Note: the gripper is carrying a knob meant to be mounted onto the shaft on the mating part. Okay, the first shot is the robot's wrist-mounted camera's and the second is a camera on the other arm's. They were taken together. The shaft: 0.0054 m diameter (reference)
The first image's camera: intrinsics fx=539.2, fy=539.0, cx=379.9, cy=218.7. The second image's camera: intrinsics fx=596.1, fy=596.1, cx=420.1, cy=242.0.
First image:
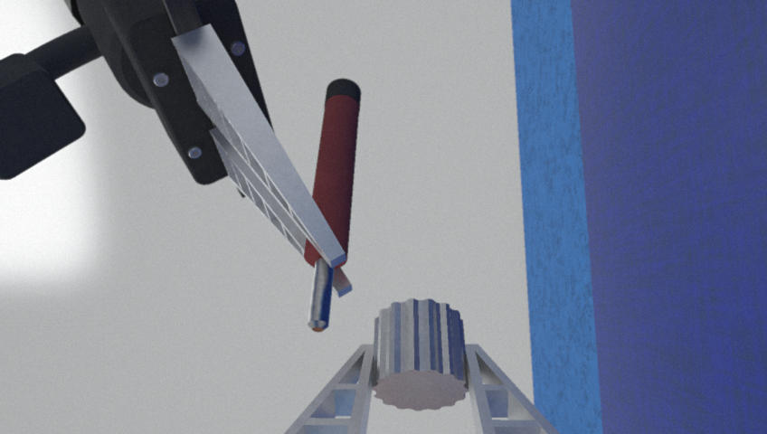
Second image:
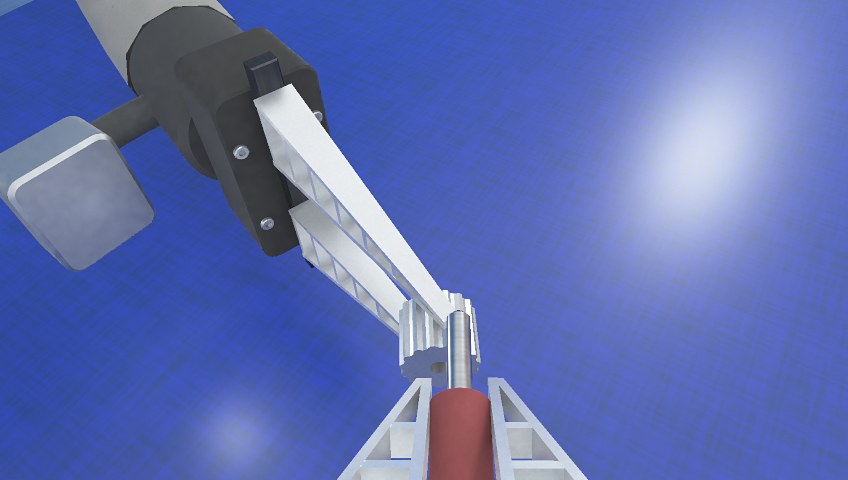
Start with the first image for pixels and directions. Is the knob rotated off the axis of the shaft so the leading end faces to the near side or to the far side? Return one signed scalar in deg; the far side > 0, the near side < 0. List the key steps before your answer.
If it were straight, the knob would be seen about 62° from end-on
It's seen about 59° from end-on
Its back end leans 62 - 59 = 3° to the near side, so its leading end points to the far side
Answer: 3

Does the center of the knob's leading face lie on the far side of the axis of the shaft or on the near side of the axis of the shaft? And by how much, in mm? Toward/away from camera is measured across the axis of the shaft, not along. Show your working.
The first image: leading end at (418, 322), shaft at (317, 329)
The second image: leading end at (440, 367), shaft at (458, 313)
Let g be the gap along the axis, d the offset away from the first image's camera, and s the offset to the right in the first image
s ≈ 25.0 mm
In the first image it looks -3.8 mm out along the axis: 0.9 g + 0.44 d - 0.04 s = -3.8
In the second image it looks -5.0 mm across the axis (right is positive): 0.99 d + 0.11 s = -5.0
Solving: g = 0.7 mm, d = -7.8 mm
Answer: Near side, 7.8 mm

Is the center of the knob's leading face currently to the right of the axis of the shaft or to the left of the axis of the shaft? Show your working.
Leading end at (418, 322), shaft at (317, 329)
Gap along the axis ≈ 0.8 mm
Pushed straight on, it lands at (418, 319)
Its miss has a component of 100.2 px right
Scale that way ≈ 4.01 px/mm
Offset = 100.2 / 4.01 = 25.0 mm
Answer: Right

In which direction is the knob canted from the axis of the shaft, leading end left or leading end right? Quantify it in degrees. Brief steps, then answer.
Leading end at (418, 322)
10 mm back along its center line: (419, 360)
If it were straight, that would be at (419, 361)
The difference has a component of 0.1 px left
At about 4.31 px/mm, that's 0.1 / 4.31 = 0.0 mm
Its back end leans asin(0.0 / 10) = 0° that way
Answer: 0 degrees
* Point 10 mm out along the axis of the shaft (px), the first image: (313, 367)
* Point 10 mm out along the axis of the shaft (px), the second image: (457, 279)
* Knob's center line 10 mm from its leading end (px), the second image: (438, 335)
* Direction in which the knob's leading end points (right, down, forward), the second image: [0.03, 0.74, -0.67]
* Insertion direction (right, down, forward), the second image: [-0.03, 0.75, -0.66]
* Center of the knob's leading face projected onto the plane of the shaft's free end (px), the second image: (440, 370)
